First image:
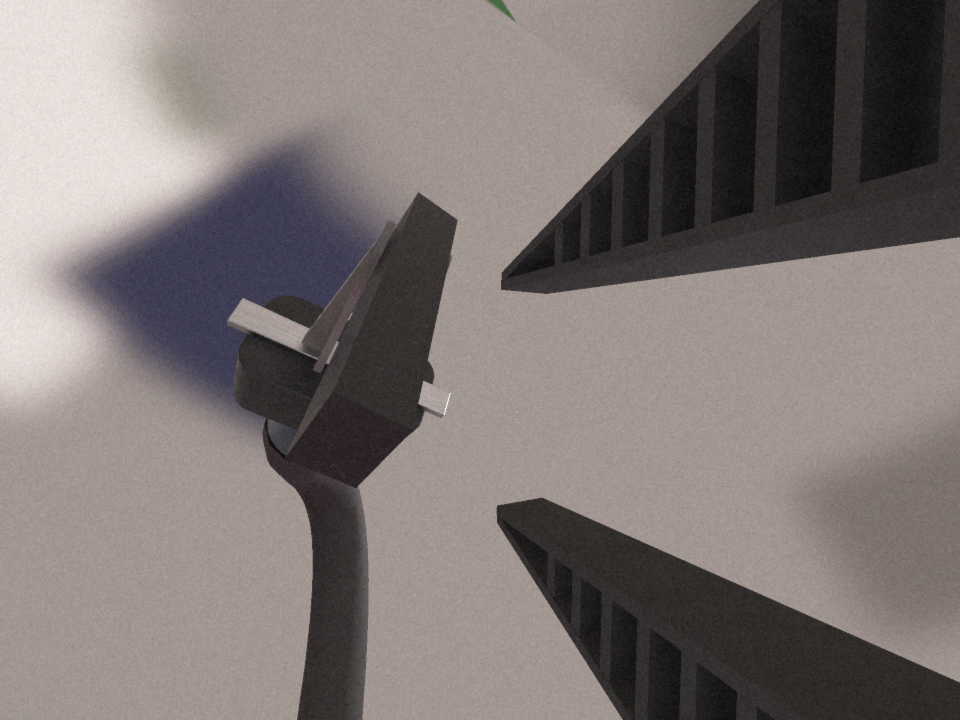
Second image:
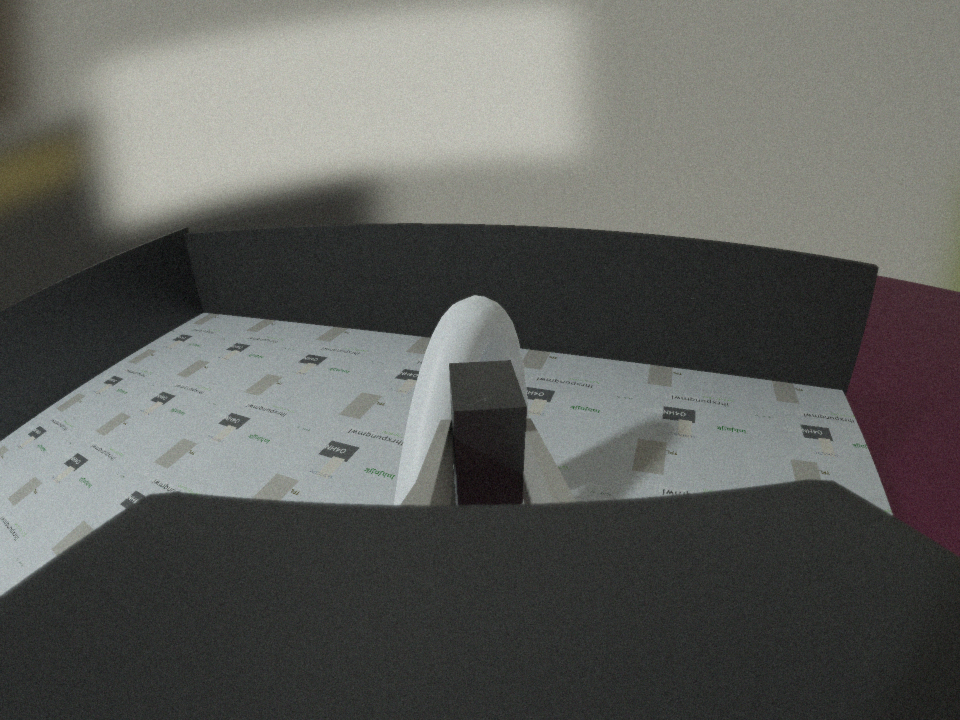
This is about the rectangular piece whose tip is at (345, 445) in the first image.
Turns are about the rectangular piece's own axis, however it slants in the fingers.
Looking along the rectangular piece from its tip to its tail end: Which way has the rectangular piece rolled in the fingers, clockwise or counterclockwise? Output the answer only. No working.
clockwise

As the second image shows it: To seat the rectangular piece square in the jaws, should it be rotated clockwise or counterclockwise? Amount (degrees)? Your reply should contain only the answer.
clockwise, 5°
